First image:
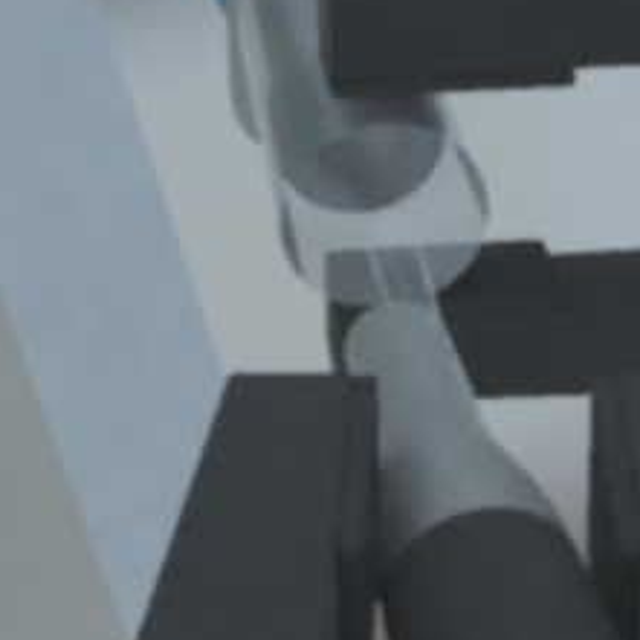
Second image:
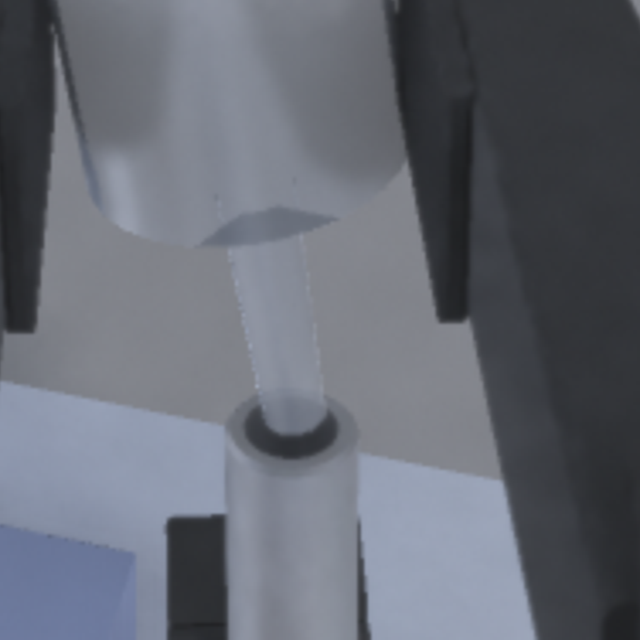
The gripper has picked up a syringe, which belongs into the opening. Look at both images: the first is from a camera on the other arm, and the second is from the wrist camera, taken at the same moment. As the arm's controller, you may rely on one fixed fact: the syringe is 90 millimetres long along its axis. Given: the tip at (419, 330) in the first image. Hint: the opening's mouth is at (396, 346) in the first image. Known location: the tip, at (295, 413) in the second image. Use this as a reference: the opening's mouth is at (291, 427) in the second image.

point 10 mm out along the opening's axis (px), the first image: (379, 300)
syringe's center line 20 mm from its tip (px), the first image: (386, 222)
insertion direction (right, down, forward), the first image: [0.18, 0.35, -0.92]
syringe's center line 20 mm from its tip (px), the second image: (250, 158)
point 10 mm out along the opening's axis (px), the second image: (290, 304)
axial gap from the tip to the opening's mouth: 3 mm
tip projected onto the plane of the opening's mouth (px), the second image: (295, 453)
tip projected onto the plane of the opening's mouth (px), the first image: (425, 345)
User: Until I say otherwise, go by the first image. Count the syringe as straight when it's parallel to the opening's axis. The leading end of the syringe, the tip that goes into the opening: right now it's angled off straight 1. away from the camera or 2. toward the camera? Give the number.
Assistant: 1
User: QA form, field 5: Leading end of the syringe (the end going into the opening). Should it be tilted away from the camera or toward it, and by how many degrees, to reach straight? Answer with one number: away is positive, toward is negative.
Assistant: -8°
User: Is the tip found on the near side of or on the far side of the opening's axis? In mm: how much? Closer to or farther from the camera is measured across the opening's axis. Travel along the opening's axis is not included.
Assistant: 1 mm to the far side
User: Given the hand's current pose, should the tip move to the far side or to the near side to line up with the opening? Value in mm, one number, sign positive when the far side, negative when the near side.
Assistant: -1
